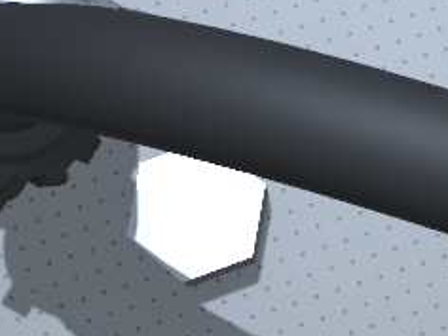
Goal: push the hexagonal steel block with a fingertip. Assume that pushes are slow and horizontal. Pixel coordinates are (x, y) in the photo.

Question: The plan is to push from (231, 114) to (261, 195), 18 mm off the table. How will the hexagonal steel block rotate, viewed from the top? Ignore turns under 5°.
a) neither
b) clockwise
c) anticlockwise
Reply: b

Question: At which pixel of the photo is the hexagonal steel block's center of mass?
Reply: (199, 213)

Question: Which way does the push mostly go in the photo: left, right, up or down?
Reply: down
